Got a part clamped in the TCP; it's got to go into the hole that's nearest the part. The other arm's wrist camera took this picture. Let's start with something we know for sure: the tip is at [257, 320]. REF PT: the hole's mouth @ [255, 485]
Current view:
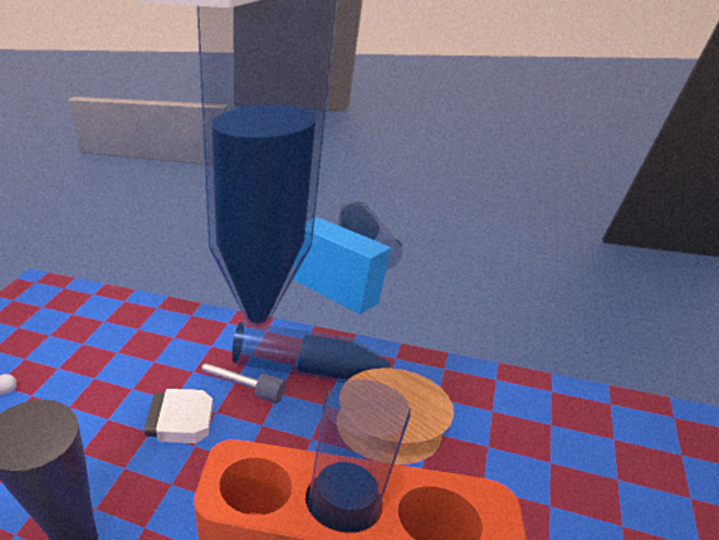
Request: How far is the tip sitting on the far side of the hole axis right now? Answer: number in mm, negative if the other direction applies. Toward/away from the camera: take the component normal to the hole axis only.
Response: -1
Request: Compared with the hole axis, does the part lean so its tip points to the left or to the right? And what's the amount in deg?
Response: Left, 0.1°
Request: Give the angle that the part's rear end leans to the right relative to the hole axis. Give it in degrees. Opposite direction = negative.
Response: 0.1
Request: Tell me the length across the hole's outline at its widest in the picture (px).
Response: 73 px
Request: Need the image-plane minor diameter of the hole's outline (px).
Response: 57 px
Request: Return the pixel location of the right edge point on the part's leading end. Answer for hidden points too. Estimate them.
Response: [269, 320]
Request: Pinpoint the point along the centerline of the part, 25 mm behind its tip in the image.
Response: [260, 233]
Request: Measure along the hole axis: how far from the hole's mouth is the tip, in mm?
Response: 76 mm
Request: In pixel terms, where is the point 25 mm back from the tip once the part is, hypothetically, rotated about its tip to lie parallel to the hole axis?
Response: [259, 233]
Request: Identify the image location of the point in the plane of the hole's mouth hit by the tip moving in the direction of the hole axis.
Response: [253, 486]
